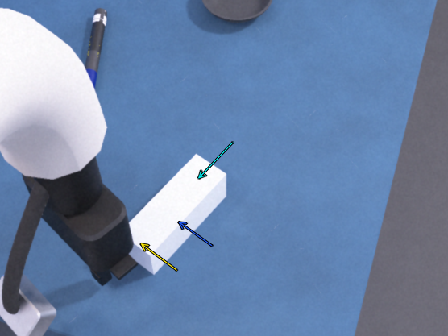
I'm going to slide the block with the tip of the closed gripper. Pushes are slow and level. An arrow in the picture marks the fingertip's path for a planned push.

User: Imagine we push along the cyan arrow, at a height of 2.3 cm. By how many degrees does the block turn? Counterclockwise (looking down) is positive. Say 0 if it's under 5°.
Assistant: 0
